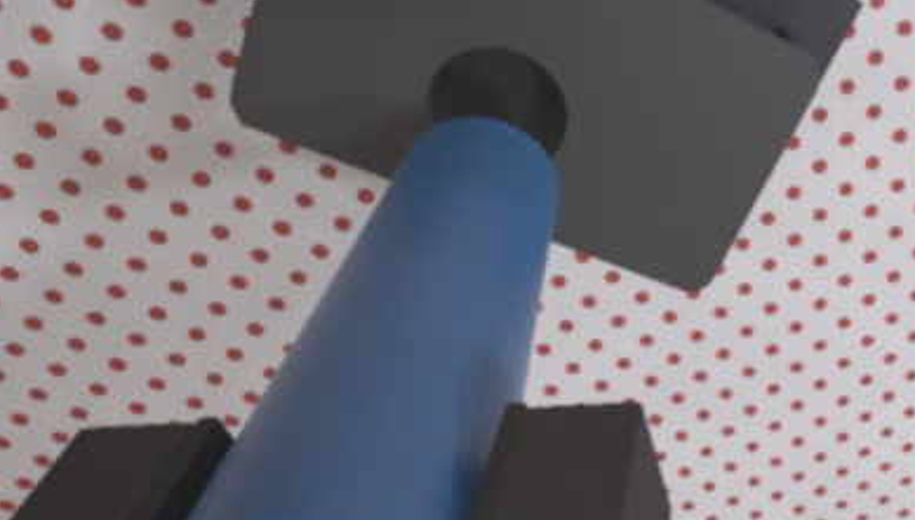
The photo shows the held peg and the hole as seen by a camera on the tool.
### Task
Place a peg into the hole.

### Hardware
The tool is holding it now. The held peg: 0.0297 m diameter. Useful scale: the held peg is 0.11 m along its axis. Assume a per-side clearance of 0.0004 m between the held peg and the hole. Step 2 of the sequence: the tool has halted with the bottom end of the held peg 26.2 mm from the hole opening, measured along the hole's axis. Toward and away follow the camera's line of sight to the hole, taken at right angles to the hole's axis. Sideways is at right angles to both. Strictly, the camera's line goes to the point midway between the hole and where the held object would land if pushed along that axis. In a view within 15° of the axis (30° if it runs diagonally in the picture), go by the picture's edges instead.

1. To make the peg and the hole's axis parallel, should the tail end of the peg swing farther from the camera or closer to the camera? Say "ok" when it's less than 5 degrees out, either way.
ok
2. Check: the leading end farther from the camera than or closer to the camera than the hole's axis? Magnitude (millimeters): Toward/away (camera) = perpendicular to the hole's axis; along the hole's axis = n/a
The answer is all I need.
5 mm farther
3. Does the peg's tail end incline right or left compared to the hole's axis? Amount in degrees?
1 degree right
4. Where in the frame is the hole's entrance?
[497, 113]
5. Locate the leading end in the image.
[483, 183]
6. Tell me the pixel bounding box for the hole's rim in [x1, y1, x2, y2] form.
[426, 46, 567, 176]
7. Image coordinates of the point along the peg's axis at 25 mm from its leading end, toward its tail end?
[462, 239]
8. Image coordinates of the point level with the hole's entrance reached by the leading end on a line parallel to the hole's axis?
[503, 137]
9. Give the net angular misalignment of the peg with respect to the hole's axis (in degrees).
2
